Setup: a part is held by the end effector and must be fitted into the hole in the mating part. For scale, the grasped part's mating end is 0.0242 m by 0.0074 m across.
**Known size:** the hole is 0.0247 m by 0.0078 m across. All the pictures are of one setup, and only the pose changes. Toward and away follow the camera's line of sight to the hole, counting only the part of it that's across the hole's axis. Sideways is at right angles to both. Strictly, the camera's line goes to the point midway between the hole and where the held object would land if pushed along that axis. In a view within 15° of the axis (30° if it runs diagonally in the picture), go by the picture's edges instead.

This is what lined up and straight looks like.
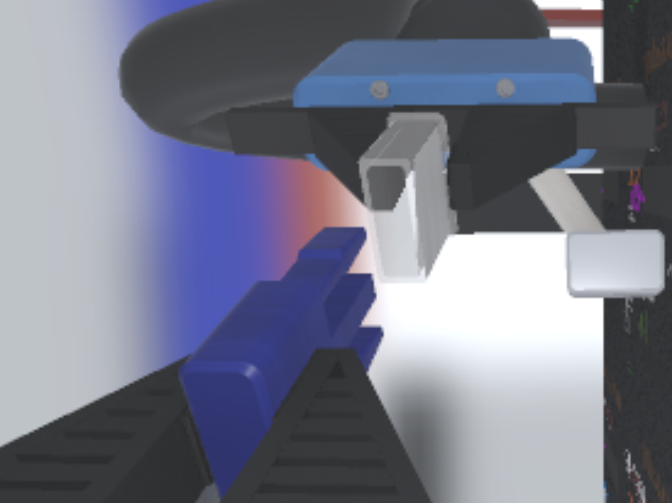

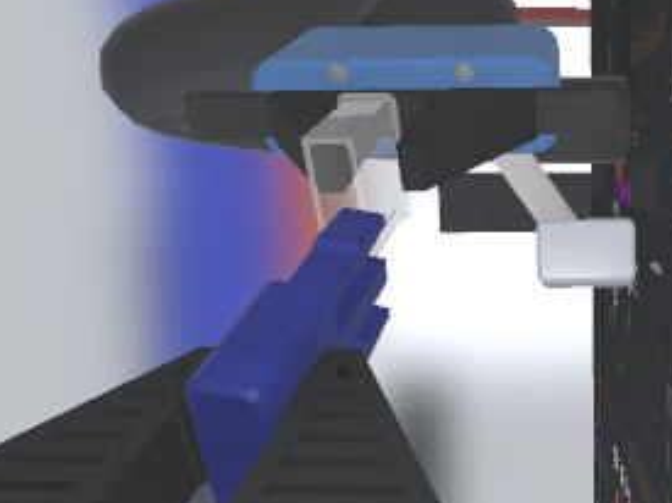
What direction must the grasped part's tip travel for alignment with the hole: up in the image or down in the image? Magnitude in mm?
0.0 mm
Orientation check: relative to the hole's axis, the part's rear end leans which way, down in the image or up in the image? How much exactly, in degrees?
6.8° down
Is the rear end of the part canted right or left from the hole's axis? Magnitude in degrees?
4.5° left
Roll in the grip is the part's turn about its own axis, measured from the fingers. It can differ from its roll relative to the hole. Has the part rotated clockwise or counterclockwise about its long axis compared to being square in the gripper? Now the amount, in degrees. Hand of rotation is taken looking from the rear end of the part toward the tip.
8.1° clockwise
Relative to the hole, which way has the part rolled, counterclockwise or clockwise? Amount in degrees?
8.4° clockwise
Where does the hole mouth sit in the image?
[339, 203]
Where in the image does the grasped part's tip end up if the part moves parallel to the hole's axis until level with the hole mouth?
[406, 203]

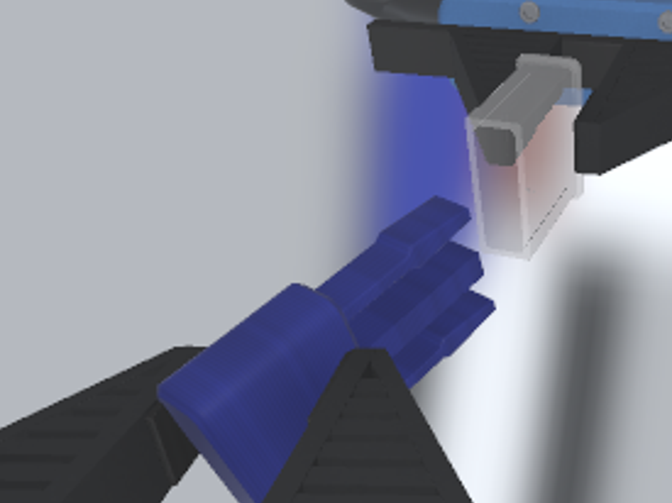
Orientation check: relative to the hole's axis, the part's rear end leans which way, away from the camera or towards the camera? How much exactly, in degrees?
20.0° away
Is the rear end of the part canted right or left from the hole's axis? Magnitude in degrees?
8.9° left
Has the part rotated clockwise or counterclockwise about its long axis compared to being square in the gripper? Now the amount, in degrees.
5.8° counterclockwise
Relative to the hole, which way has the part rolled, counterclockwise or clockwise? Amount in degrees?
1.4° counterclockwise
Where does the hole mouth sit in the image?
[499, 192]
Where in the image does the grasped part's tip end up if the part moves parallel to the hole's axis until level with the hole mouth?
[510, 200]

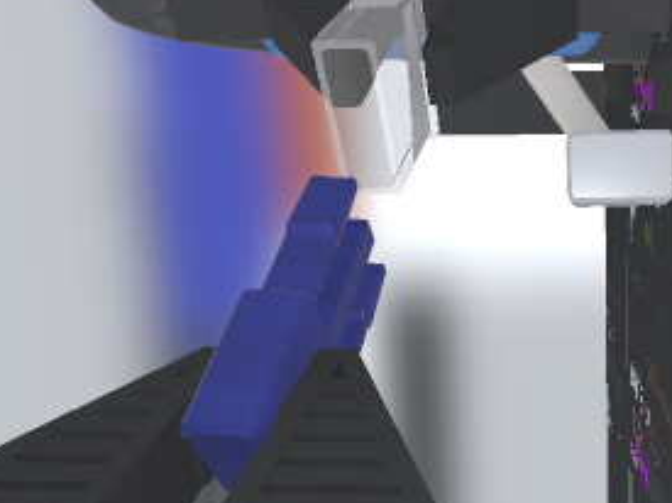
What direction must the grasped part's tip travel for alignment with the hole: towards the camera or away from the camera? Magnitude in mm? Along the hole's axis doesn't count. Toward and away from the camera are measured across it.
10.8 mm towards
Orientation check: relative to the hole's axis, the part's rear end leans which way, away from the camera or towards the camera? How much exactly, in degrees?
12.9° away
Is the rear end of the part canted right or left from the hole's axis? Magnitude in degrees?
6.5° right
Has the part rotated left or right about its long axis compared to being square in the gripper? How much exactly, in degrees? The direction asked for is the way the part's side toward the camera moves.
0.3° left
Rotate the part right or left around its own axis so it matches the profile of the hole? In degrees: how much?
0.0°
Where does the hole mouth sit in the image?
[358, 121]
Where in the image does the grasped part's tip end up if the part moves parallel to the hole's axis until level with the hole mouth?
[370, 191]

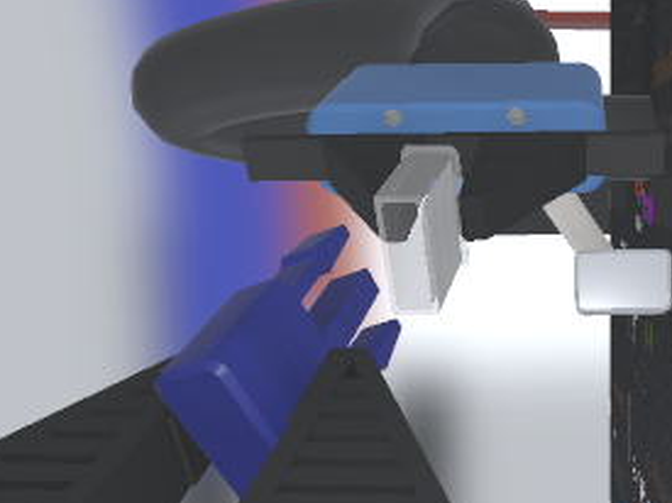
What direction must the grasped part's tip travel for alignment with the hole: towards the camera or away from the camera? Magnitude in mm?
5.0 mm away
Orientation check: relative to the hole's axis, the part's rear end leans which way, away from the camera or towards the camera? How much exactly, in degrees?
0.2° towards
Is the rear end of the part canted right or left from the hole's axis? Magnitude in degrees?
0.3° right
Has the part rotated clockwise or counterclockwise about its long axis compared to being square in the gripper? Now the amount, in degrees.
19.4° counterclockwise
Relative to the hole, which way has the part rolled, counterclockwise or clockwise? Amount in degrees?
19.4° counterclockwise
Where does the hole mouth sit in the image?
[407, 258]
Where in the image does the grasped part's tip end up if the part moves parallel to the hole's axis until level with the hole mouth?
[394, 225]

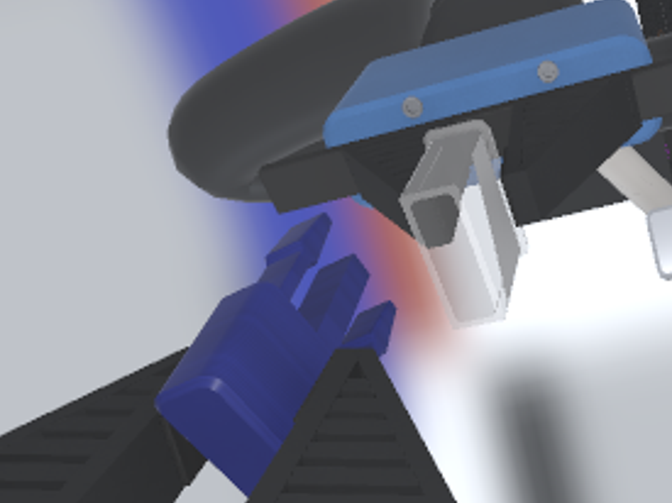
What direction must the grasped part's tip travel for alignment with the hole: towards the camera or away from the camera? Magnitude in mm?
10.5 mm towards
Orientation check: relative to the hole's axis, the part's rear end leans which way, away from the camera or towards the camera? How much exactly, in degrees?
0.8° away
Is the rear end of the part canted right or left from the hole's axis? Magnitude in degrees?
2.7° right
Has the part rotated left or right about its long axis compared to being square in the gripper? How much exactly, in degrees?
24.6° left
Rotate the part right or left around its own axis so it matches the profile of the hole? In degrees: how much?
11.3° right
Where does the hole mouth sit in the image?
[454, 261]
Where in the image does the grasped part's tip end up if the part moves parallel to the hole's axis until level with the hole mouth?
[347, 266]

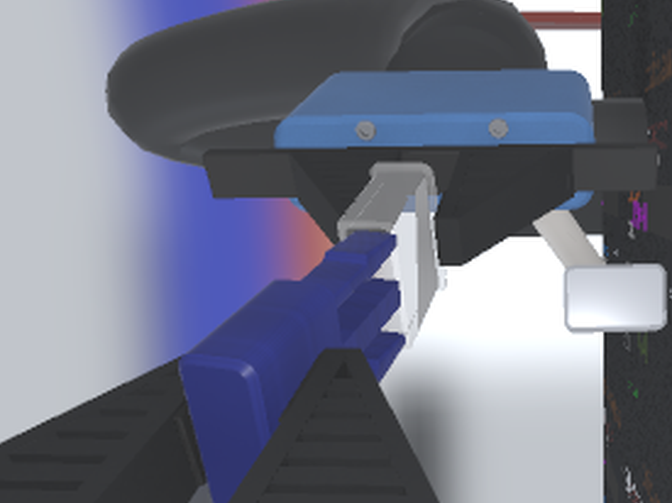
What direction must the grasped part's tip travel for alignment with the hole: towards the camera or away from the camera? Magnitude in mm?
6.7 mm away
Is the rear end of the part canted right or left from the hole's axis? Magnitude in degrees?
6.5° left
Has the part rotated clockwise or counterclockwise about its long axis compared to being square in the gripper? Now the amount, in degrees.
3.2° clockwise
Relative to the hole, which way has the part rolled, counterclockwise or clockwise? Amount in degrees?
3.2° clockwise
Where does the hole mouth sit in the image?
[375, 288]
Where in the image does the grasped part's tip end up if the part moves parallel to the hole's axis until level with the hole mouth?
[395, 264]

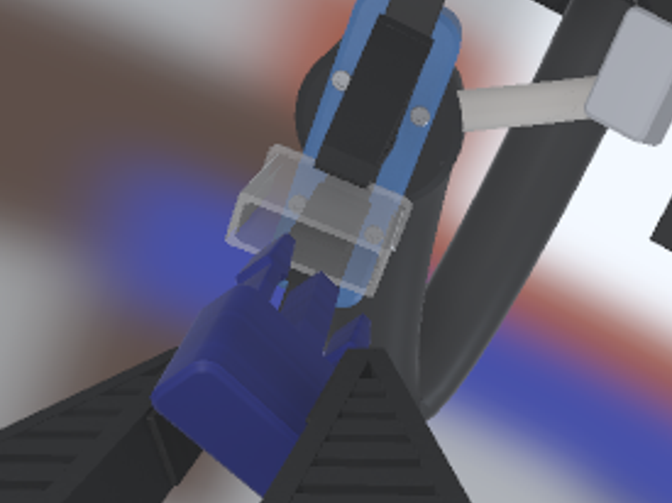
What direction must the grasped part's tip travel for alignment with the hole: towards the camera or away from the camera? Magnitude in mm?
3.9 mm towards
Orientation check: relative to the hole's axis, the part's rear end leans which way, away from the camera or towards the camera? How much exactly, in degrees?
0.4° away
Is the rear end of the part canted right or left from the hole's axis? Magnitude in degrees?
2.9° right
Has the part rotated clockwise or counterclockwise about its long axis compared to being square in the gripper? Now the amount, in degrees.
31.9° counterclockwise
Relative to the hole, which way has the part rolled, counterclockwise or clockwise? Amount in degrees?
30.9° clockwise
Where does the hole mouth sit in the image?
[308, 246]
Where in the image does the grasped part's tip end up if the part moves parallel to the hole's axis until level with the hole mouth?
[322, 275]
